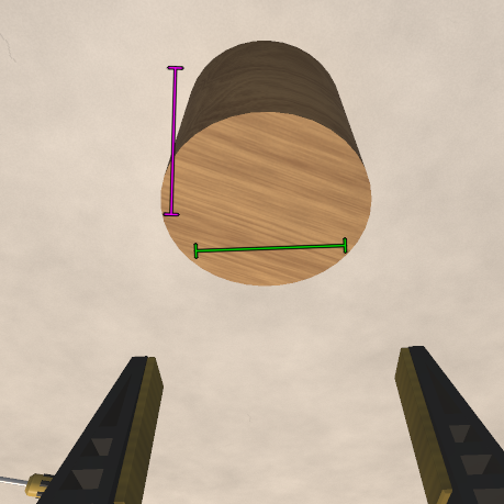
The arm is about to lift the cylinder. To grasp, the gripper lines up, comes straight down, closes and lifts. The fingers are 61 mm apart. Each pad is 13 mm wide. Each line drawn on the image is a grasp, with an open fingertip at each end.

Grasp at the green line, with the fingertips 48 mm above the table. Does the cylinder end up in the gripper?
No
